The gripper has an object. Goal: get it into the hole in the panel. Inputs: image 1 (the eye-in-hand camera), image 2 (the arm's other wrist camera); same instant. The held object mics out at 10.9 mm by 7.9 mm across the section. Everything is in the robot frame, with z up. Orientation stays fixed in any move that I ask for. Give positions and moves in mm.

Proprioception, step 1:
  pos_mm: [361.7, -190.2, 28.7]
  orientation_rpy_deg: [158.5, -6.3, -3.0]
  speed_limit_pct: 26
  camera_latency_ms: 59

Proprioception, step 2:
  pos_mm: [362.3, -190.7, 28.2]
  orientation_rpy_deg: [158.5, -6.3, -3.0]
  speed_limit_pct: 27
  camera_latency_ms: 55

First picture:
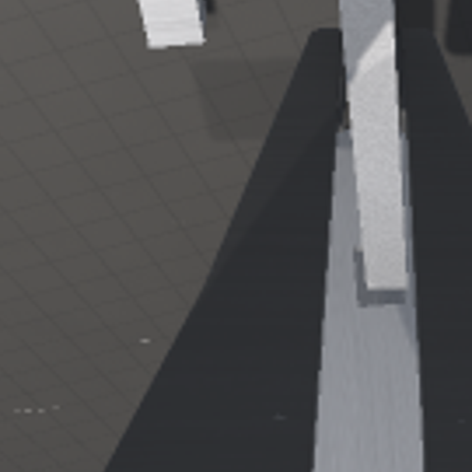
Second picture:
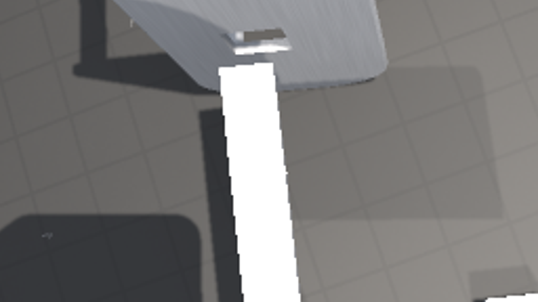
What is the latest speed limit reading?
27%
